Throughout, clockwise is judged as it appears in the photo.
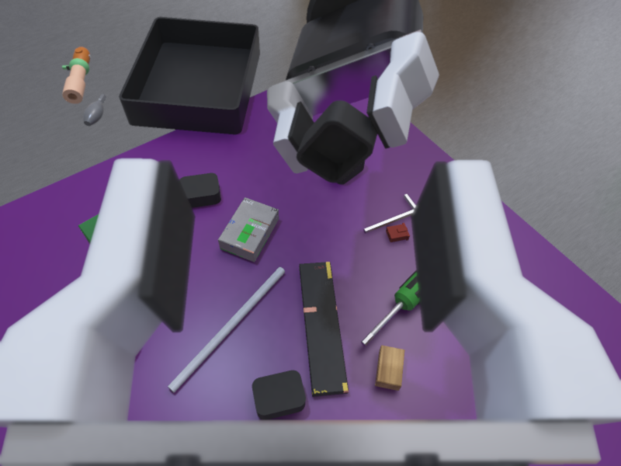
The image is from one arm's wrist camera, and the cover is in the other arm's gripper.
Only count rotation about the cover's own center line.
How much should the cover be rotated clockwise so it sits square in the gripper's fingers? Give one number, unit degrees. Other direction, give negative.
+30
